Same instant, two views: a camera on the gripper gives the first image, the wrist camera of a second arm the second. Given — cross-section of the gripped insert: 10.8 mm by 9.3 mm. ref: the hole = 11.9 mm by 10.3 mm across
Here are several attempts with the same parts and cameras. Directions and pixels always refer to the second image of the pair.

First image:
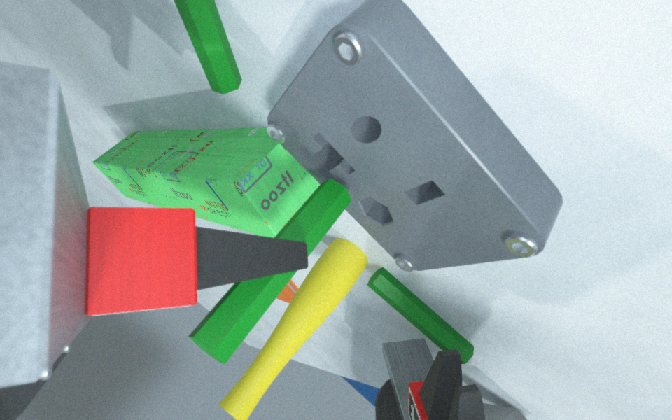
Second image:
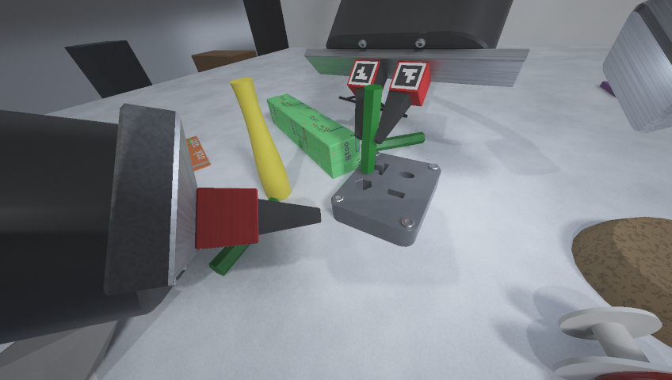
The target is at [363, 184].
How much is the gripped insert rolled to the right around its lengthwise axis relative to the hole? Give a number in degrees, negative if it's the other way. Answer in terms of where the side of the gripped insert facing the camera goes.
-2
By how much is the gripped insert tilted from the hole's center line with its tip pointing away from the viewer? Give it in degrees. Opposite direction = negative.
1
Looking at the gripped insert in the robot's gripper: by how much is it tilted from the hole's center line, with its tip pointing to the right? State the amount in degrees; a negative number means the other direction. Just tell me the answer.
-3
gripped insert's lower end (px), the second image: [367, 169]
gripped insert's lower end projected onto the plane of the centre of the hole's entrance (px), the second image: [367, 172]

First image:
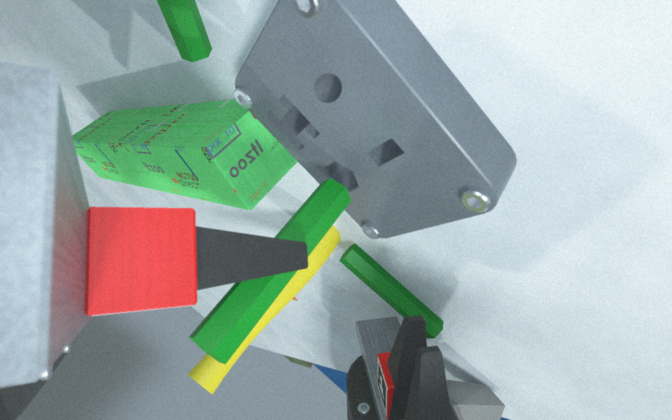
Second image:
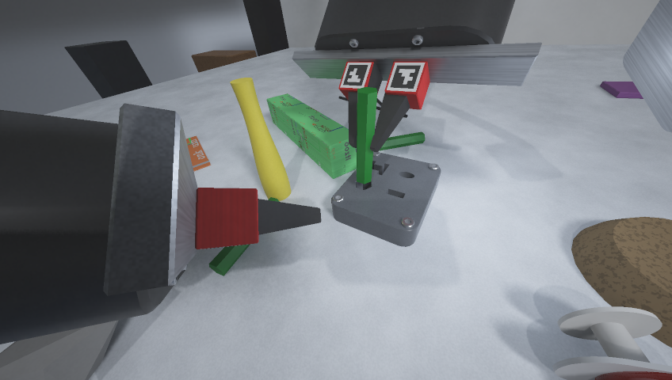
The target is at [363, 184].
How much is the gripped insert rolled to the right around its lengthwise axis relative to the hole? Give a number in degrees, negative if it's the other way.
-1
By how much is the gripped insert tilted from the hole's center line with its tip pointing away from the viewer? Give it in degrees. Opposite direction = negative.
1
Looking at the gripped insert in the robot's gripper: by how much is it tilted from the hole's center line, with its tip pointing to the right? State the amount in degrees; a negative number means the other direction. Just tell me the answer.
-2
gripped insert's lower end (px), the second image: [363, 178]
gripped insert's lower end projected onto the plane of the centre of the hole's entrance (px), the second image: [363, 185]
